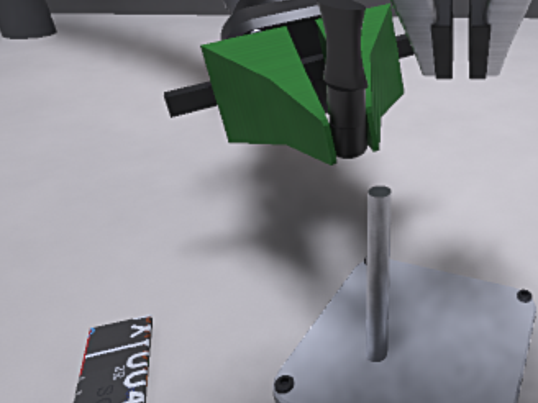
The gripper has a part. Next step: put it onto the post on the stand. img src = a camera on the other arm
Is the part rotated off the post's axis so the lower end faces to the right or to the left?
right
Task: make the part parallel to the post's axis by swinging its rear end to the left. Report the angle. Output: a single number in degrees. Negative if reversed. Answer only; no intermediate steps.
-2
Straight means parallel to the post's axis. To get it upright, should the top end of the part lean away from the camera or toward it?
away
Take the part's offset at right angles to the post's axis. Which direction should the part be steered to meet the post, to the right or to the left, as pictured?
It should be steered to the right.
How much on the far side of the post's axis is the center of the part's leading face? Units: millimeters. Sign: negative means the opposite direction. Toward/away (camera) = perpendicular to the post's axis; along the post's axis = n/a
+10.8
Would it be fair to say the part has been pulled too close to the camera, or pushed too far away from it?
pushed
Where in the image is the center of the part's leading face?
(349, 148)
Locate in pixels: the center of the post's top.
(379, 191)
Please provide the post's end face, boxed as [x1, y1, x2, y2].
[367, 185, 391, 197]
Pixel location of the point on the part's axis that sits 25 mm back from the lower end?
(345, 82)
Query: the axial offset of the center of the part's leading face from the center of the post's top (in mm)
9.8 mm
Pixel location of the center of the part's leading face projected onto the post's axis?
(380, 162)
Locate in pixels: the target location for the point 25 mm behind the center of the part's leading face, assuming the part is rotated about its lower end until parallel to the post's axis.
(349, 74)
